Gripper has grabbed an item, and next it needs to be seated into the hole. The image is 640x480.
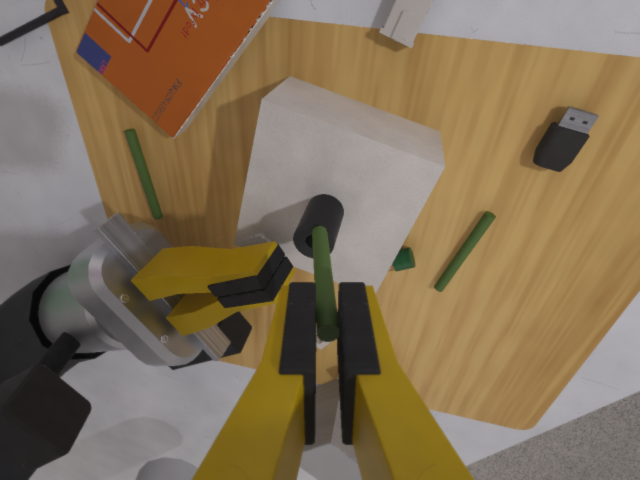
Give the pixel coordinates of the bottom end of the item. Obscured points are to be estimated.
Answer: (319, 232)
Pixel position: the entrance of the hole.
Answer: (313, 241)
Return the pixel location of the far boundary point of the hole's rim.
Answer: (311, 247)
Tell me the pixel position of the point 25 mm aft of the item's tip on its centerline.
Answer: (322, 263)
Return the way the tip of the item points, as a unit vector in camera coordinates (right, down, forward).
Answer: [-0.04, -0.47, 0.88]
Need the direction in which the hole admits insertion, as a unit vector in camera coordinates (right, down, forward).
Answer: [0.20, -0.56, 0.80]
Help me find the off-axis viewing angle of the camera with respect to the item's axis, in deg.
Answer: 27°
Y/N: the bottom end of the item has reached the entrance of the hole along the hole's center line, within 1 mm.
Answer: yes
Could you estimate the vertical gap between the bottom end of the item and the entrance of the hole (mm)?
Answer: 1.0 mm
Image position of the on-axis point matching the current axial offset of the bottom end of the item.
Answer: (313, 243)
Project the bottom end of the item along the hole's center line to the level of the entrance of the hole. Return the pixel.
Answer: (320, 231)
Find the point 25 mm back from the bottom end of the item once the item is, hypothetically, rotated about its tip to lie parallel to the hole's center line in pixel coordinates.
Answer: (305, 269)
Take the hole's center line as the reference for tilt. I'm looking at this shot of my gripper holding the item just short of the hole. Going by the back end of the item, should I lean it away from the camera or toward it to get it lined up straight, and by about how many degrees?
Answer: Away from the camera, 11°
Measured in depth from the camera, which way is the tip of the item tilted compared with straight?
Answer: Away from the camera
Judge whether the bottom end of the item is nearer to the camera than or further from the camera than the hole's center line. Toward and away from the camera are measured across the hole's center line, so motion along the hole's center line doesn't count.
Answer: nearer
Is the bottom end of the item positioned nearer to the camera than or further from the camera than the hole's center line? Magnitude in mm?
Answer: nearer, 6.4 mm
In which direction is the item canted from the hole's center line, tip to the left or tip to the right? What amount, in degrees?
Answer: left, 11°
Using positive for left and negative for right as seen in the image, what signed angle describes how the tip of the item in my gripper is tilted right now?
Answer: 11°
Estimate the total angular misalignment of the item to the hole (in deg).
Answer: 16°
